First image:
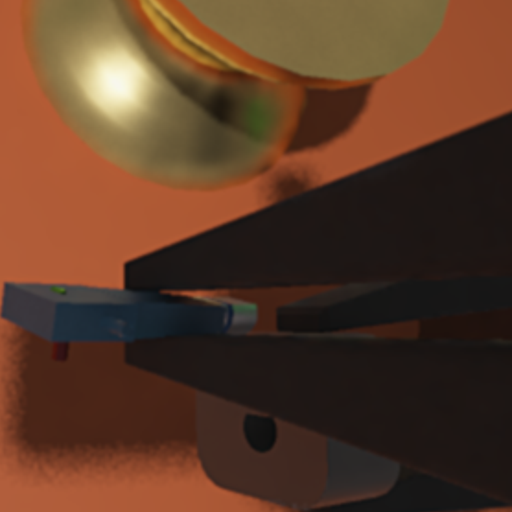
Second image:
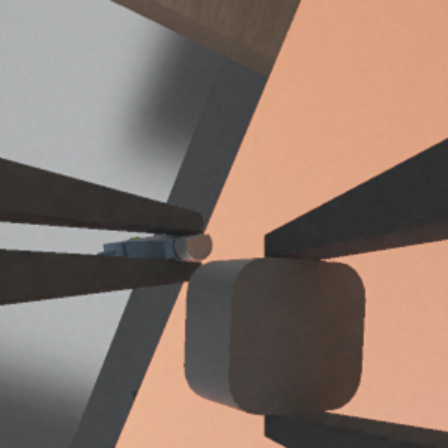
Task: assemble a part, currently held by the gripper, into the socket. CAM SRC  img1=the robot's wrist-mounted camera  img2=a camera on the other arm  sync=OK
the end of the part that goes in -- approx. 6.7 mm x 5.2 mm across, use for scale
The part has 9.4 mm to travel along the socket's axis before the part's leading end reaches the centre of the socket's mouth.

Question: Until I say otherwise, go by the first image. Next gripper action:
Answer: Turn the part 12 deg counterclockwise, as seen from its tail end. Move the part 18.3 mm down in the image and 8.0 mm farther from the camera. Then push it straight in.
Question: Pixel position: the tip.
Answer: (241, 313)
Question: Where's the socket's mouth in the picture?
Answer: (259, 429)
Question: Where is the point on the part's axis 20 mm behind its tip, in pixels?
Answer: (134, 311)
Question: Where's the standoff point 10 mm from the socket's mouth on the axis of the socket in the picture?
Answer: (212, 434)
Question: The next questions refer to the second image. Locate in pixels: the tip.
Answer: (199, 244)
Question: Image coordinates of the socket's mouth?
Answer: (245, 340)
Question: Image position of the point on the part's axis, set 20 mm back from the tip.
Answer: (158, 247)
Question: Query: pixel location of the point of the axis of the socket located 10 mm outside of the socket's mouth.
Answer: (219, 336)
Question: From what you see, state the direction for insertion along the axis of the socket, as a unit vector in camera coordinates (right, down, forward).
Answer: [0.45, 0.07, -0.89]
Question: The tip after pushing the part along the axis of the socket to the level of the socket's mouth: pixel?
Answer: (222, 242)
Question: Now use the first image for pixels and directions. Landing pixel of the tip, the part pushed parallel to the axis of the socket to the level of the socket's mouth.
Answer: (286, 312)
